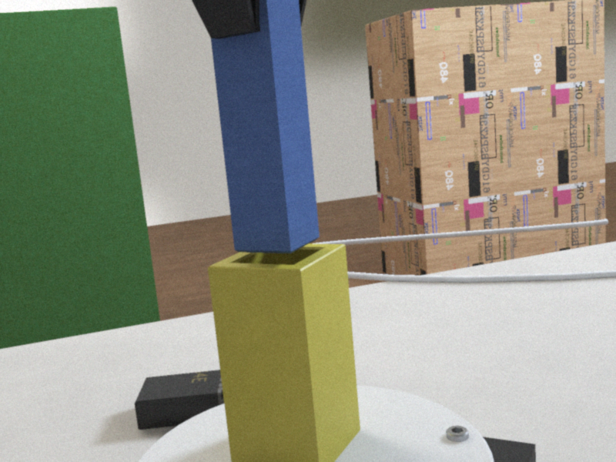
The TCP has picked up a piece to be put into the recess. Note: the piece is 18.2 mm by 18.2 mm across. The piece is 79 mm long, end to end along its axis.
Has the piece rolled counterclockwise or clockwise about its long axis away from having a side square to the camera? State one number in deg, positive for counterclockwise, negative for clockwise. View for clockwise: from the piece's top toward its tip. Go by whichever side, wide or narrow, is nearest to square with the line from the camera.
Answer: -30
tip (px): (278, 245)
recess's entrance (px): (278, 254)
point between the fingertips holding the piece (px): (257, 36)
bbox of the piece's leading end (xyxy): [238, 239, 316, 253]
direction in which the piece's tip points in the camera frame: [0.09, 0.98, 0.19]
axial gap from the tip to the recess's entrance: 3 mm
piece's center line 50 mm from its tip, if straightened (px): (260, 70)
